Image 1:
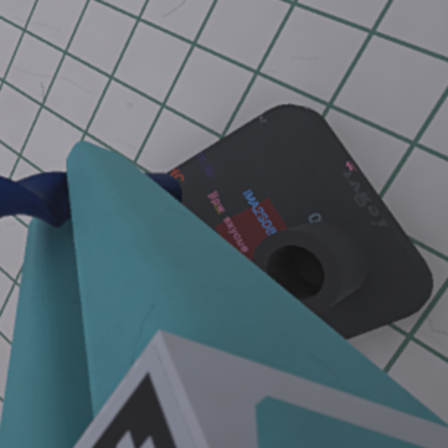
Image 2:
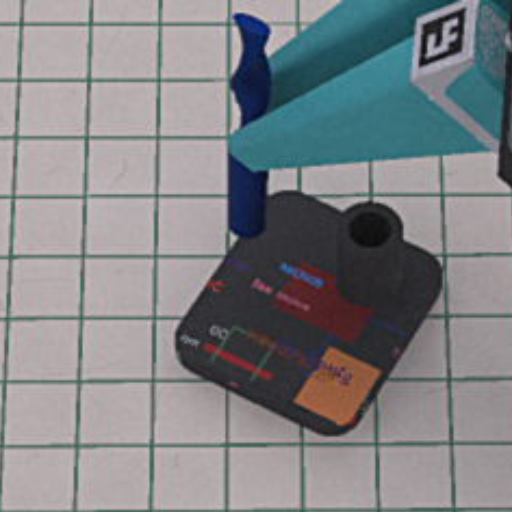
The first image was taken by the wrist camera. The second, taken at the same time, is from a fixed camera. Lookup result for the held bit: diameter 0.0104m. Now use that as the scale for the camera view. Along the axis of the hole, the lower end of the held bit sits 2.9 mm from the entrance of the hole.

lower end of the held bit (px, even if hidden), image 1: (162, 194)
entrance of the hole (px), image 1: (294, 272)
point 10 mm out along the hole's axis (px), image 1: (279, 279)
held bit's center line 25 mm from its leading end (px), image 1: (114, 196)
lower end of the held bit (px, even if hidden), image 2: (247, 225)
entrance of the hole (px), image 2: (369, 229)
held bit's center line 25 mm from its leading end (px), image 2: (248, 165)
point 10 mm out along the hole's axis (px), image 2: (370, 207)
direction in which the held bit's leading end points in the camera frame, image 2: [-0.05, 0.46, 0.89]
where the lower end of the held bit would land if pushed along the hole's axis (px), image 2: (247, 231)
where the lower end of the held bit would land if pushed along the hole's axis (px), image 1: (168, 193)
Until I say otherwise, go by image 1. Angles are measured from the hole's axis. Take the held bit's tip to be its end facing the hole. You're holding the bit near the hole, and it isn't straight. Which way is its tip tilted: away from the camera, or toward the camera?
away
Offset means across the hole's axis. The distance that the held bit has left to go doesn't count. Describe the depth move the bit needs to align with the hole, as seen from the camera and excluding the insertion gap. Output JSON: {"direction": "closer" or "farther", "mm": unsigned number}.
{"direction": "closer", "mm": 22}
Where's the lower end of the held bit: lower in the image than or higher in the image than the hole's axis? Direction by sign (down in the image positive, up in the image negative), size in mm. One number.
-23
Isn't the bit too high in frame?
Yes
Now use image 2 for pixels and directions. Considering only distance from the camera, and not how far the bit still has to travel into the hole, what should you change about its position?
Move it farther from the camera
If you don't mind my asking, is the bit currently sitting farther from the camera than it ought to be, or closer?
closer
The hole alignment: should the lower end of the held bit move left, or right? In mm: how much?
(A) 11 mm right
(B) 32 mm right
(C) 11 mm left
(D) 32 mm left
B
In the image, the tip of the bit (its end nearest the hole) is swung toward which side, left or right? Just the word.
left
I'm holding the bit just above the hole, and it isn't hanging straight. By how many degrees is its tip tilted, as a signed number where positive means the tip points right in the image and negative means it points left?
-2°
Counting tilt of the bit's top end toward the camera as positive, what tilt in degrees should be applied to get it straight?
3°
